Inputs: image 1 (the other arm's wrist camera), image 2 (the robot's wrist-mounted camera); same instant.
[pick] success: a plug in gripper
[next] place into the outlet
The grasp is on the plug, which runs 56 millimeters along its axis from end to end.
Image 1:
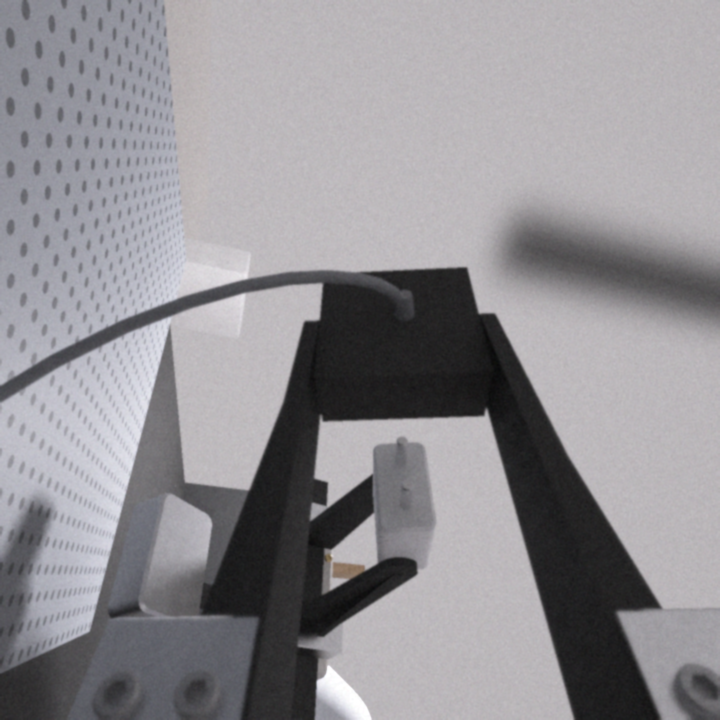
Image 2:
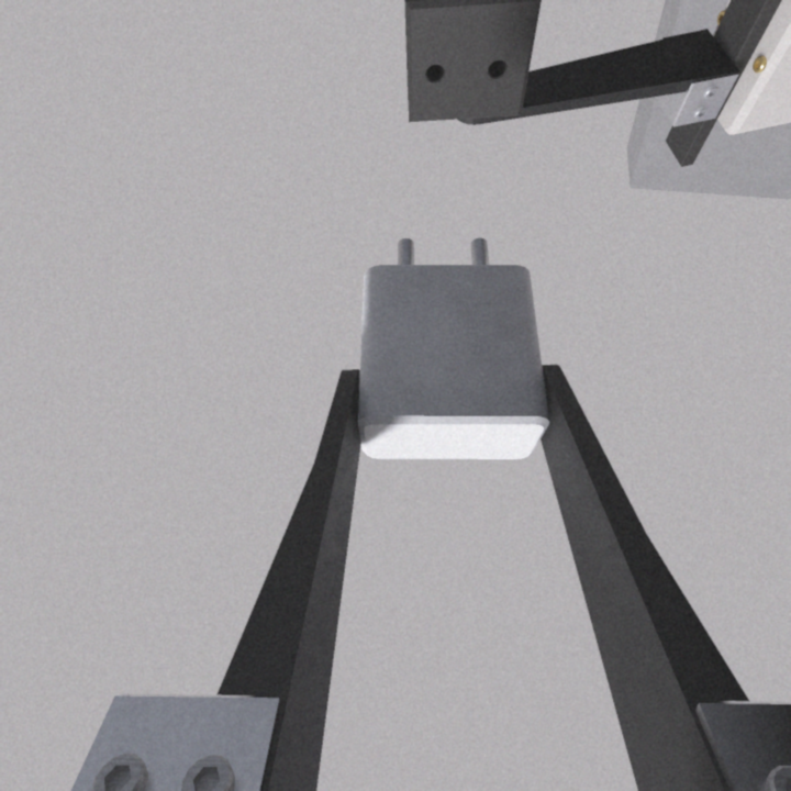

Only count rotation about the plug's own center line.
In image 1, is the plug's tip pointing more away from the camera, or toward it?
toward
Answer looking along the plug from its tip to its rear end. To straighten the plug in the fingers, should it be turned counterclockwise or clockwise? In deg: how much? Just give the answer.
clockwise, 3°
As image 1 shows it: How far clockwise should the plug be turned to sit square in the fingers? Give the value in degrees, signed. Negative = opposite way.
+3
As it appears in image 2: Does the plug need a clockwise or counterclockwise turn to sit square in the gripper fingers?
counterclockwise
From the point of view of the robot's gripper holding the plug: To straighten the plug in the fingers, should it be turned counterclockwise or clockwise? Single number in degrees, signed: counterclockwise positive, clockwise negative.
+3
